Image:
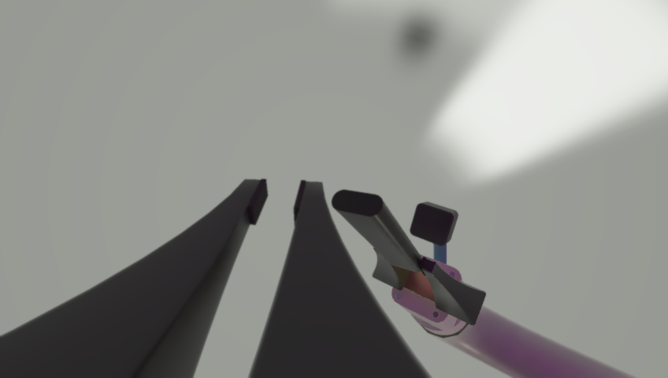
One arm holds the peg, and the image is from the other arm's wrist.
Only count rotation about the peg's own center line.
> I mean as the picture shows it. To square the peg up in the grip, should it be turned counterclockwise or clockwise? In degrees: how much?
7.5° clockwise
